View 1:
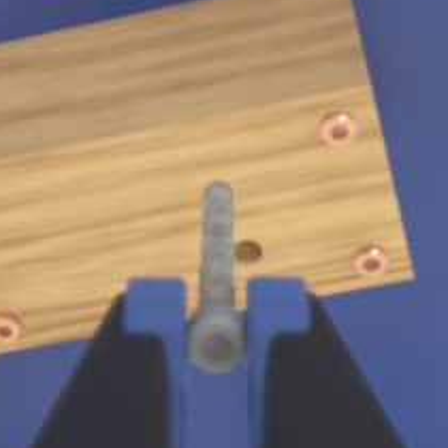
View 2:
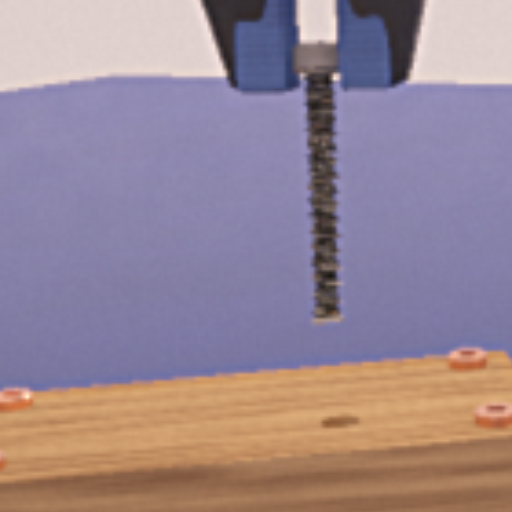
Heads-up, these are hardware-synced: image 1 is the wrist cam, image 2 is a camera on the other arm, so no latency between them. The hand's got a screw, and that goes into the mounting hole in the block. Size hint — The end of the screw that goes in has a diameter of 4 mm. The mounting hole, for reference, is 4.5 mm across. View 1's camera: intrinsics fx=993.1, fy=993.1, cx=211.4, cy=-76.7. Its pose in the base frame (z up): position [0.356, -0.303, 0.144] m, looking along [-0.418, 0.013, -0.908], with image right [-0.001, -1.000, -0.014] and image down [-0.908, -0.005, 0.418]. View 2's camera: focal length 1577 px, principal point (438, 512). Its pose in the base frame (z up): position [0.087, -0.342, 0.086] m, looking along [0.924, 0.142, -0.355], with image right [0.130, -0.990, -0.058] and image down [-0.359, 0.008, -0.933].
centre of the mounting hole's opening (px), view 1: (247, 252)
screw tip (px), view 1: (218, 192)
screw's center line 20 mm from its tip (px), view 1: (217, 277)
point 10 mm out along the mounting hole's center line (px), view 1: (248, 305)
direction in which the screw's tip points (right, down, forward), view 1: [0.01, -0.20, 0.98]
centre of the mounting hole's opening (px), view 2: (340, 421)
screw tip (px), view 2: (327, 322)
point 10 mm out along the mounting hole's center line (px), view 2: (332, 335)
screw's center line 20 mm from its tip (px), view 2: (322, 154)
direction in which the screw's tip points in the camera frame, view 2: [0.02, 0.99, 0.14]
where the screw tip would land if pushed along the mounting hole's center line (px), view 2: (332, 380)
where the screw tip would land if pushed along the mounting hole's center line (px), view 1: (218, 157)
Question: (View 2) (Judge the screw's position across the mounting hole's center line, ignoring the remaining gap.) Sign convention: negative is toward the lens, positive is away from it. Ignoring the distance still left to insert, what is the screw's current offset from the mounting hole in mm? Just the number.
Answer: 17.3
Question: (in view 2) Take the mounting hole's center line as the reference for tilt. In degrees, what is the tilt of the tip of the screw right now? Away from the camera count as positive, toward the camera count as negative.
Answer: -13°
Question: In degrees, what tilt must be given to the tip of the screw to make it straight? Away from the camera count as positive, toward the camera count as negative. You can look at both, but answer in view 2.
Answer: +13°
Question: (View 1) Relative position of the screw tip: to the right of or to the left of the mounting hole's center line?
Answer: left
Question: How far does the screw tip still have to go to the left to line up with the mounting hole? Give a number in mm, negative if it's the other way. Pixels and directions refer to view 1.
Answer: -3.9
